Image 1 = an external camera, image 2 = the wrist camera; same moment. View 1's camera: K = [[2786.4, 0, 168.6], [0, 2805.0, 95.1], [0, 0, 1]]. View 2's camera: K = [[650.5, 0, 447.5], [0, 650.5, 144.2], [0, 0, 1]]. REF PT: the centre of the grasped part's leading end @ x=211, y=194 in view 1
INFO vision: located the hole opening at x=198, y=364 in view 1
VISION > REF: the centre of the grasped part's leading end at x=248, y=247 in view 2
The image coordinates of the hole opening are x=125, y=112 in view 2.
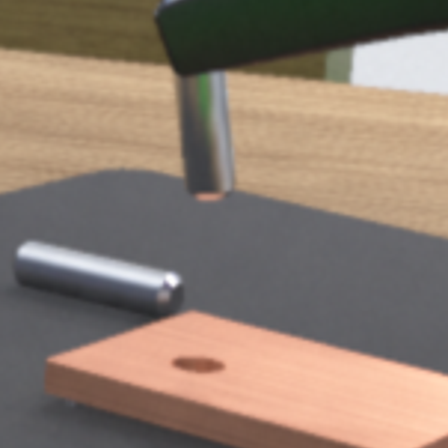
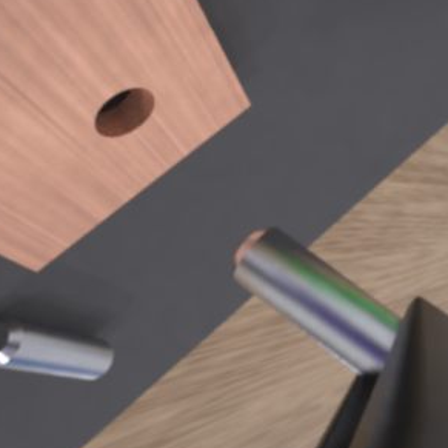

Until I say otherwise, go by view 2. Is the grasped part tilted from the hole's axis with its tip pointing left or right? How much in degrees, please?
Left, 10 degrees

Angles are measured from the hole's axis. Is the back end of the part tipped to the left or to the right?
right

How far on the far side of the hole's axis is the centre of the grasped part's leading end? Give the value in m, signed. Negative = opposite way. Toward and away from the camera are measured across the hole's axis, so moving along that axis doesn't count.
0.000

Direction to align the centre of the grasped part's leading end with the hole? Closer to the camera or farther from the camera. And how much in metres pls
0.000 m

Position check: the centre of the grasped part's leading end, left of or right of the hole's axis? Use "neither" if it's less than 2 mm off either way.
neither

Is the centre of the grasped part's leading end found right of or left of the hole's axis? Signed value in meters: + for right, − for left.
0.000

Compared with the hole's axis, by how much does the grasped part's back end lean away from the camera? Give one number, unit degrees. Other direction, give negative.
5

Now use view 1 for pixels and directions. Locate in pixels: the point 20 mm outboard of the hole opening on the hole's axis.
x=204, y=279

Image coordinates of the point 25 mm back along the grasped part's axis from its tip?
x=200, y=88

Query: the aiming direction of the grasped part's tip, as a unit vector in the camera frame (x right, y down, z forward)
[0.10, 0.95, 0.28]

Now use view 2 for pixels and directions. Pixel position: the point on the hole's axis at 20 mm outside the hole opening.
x=185, y=177

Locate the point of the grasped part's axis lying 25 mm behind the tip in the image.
x=357, y=328

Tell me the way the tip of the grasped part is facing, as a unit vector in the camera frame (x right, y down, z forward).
[-0.82, -0.55, 0.15]

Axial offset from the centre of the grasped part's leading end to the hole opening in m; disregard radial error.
0.040 m

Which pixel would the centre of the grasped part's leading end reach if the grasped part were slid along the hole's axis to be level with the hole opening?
x=124, y=113

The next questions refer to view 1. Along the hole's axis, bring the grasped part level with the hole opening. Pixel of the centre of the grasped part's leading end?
x=199, y=364
